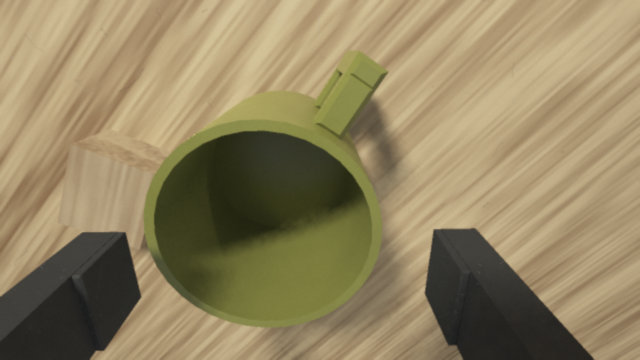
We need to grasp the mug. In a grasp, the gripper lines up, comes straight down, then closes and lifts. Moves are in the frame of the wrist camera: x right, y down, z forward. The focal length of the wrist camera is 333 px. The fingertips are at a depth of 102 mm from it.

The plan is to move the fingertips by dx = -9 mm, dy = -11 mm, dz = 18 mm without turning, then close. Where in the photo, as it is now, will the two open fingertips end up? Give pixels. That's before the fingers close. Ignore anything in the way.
[137, 220] and [386, 218]

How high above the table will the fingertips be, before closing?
72 mm

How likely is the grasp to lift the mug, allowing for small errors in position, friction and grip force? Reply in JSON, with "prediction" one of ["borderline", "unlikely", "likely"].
{"prediction": "likely"}
